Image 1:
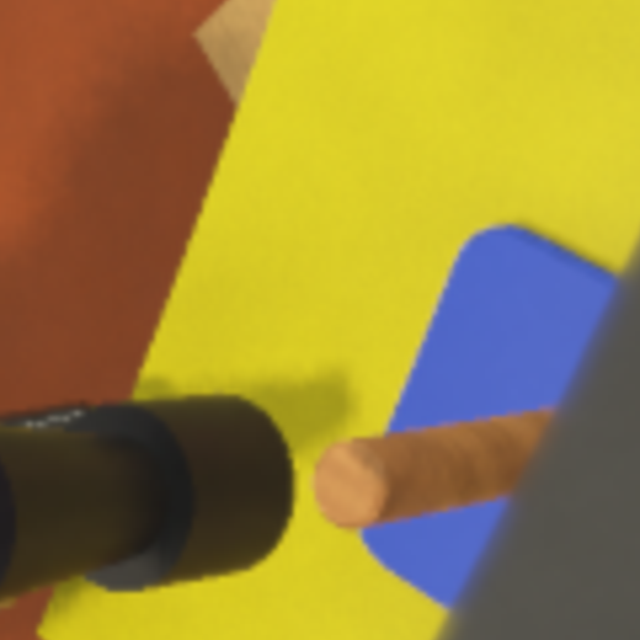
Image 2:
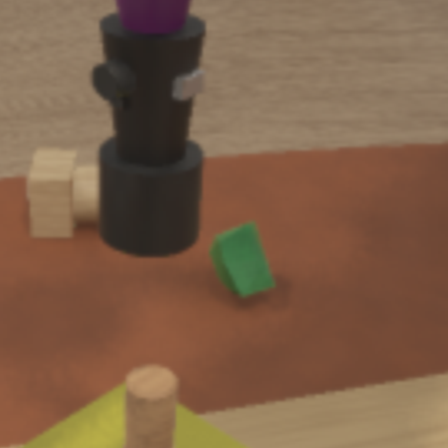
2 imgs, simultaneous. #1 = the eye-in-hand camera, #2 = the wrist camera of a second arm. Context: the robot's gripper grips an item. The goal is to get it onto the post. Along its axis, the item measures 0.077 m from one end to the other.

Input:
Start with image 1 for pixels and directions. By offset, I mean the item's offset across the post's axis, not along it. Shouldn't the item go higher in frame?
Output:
No
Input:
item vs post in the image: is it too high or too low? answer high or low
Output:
high
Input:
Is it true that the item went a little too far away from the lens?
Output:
No
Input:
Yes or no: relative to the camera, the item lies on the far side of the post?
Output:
No
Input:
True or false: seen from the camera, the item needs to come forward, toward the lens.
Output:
False
